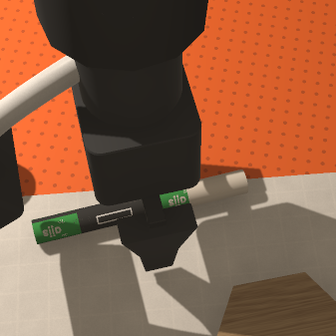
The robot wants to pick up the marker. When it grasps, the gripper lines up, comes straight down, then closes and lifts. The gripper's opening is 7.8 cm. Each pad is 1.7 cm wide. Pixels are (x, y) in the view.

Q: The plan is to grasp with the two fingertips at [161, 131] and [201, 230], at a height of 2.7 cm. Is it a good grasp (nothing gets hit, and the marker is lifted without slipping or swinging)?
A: No
